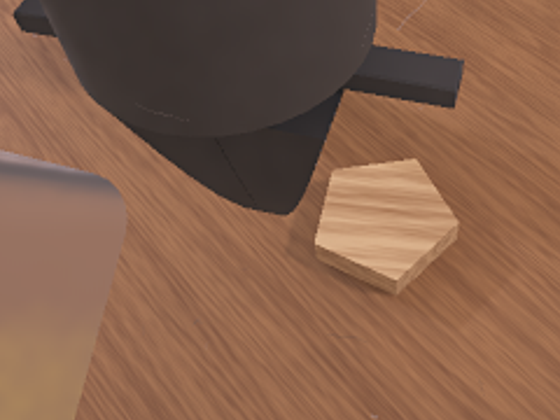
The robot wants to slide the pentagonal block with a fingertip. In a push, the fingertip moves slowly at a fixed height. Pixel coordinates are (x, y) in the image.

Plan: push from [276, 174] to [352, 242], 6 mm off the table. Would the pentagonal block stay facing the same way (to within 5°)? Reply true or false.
false
